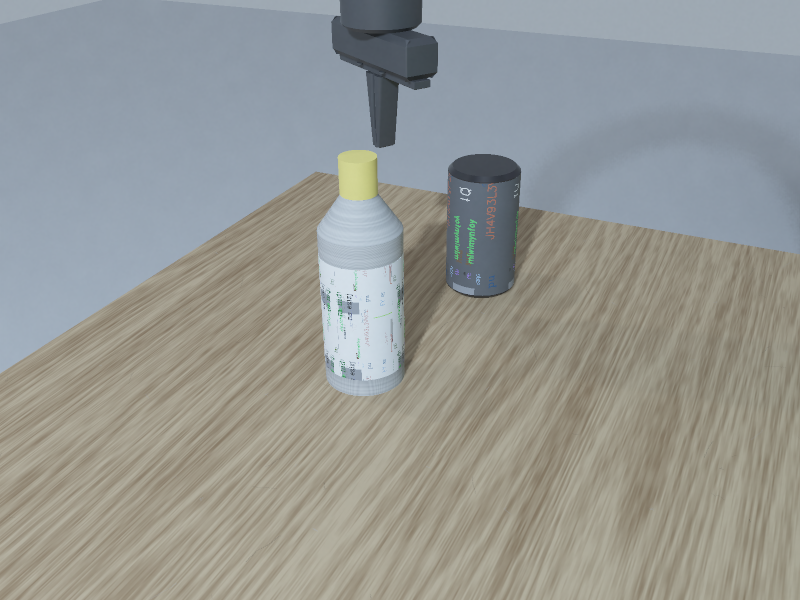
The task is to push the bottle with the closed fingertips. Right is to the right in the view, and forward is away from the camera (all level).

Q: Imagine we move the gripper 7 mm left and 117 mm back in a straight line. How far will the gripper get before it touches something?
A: About 79 mm
